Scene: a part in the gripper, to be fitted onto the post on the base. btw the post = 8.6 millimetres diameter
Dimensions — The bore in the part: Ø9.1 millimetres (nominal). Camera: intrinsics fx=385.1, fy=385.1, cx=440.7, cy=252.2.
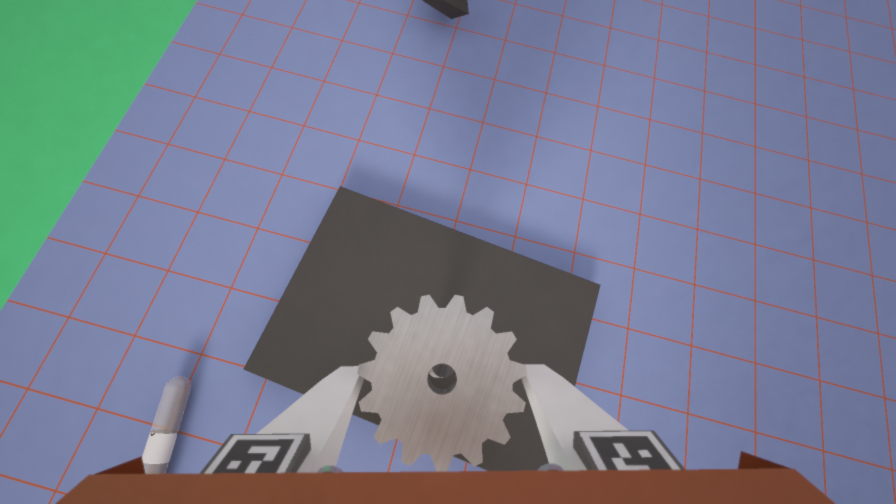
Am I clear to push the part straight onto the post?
No. Tilt the part's tail end 4° to the right and 5° toward the top of the picture, pivoting on its leading end. Move the part 0.9 mm to the right and 3.3 mm toward the top of the picture. Then guide it straight on.
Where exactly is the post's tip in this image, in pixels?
x=443, y=365
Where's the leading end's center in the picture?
x=442, y=374
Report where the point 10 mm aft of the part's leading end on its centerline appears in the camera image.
x=442, y=377
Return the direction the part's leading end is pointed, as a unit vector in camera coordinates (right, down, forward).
[0.01, 0.22, 0.97]
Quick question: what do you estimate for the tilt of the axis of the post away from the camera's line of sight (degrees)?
4°
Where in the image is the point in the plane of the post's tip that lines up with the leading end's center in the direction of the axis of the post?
x=440, y=375
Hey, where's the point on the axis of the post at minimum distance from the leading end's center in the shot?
x=445, y=364
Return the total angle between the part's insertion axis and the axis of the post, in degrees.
6°
